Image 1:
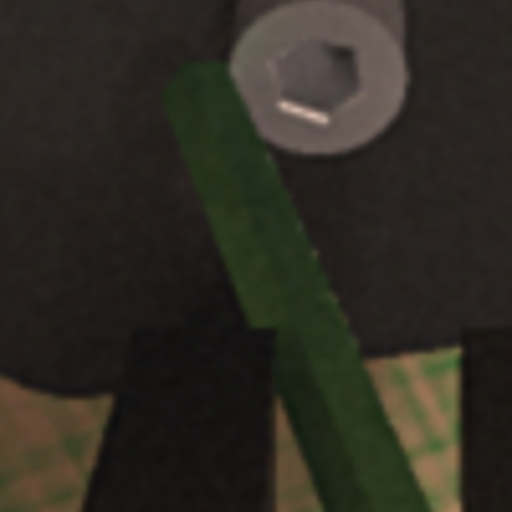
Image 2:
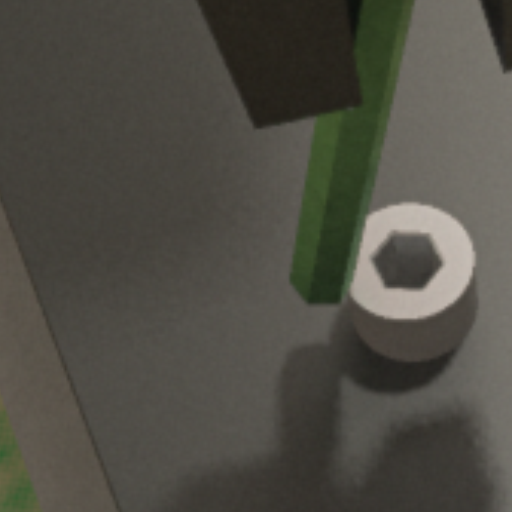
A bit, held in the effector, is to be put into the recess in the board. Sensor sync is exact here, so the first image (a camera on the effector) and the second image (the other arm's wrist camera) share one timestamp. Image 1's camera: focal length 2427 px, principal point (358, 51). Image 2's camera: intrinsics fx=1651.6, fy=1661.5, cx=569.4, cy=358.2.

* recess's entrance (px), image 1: (317, 78)
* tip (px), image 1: (200, 92)
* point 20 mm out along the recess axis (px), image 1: (311, 293)
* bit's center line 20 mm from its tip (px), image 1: (284, 290)
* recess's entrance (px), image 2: (407, 260)
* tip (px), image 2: (320, 283)
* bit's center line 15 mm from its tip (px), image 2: (347, 144)
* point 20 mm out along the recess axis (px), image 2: (378, 88)
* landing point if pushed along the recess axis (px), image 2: (321, 288)
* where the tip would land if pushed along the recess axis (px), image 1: (200, 86)

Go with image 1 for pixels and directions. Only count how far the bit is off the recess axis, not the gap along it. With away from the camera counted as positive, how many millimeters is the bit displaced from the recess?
1.0 mm

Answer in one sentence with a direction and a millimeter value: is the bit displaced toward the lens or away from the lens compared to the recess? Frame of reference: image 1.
It is displaced 1.0 mm away from the lens.

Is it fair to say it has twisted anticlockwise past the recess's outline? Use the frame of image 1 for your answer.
Yes

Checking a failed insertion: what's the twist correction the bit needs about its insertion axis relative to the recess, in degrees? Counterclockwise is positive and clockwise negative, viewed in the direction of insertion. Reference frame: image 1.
-13°

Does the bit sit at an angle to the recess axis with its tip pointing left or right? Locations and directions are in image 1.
left

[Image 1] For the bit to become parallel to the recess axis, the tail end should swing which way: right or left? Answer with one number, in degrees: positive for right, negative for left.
-14

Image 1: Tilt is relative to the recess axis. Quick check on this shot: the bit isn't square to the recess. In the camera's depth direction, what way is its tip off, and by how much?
Away from the camera, 3°

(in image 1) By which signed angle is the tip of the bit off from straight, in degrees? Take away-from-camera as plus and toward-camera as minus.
+3°
